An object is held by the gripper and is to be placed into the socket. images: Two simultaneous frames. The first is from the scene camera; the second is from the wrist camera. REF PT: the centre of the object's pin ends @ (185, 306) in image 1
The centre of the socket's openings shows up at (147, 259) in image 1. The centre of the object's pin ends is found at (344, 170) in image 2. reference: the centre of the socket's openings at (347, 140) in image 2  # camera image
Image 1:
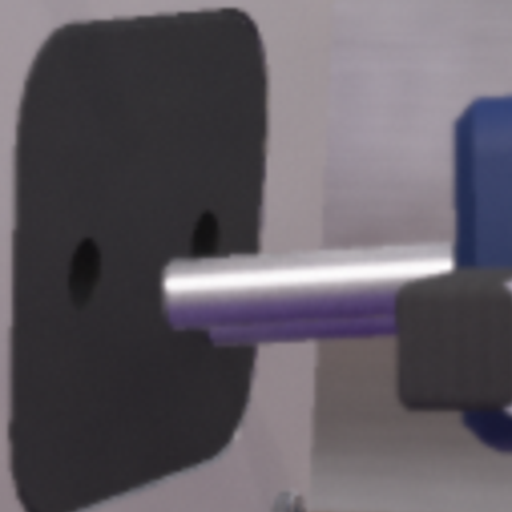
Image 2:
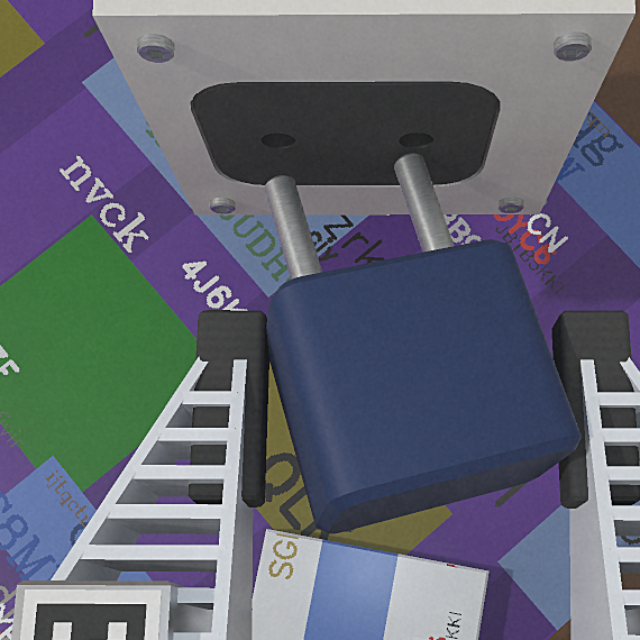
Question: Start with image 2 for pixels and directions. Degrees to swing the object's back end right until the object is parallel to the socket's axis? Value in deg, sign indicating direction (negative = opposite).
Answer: -16
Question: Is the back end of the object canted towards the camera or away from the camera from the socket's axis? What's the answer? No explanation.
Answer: Towards
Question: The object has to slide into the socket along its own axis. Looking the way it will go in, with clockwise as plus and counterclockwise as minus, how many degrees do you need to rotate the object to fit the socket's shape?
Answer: -11°
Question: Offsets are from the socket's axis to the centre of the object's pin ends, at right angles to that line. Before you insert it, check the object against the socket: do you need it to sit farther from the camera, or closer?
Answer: Closer
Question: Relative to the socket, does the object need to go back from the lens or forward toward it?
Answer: Forward toward the lens, 3 mm.
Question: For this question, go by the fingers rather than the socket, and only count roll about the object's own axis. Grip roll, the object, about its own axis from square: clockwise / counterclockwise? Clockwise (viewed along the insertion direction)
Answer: Clockwise
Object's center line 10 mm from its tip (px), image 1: (335, 297)
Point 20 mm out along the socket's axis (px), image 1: (430, 281)
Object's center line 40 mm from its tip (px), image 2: (429, 436)
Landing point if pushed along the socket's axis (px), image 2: (344, 149)
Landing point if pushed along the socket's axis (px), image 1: (143, 302)
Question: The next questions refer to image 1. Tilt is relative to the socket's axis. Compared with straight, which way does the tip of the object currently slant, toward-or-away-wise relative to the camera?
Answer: Toward the camera
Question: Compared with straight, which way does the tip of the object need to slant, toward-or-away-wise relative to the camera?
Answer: Away from the camera
